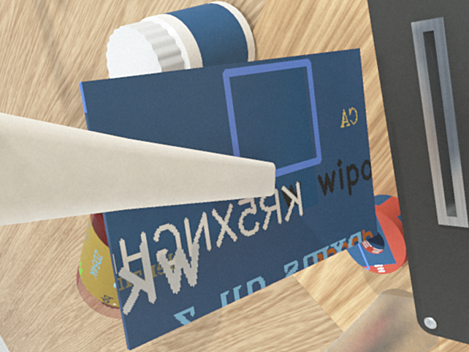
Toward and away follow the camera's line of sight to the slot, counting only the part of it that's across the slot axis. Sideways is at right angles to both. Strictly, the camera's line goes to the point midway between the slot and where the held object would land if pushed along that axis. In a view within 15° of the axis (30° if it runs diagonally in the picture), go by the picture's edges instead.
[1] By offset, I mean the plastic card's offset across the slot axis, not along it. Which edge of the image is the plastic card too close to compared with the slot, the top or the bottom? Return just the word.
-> top

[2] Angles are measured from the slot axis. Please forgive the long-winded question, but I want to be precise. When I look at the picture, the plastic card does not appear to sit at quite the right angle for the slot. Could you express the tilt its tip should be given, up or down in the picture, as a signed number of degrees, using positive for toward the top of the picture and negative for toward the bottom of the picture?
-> +9°

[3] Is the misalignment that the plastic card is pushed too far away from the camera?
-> Yes

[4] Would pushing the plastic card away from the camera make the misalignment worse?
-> Yes

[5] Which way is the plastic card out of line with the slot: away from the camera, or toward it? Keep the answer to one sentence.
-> It is out of line away from the camera.
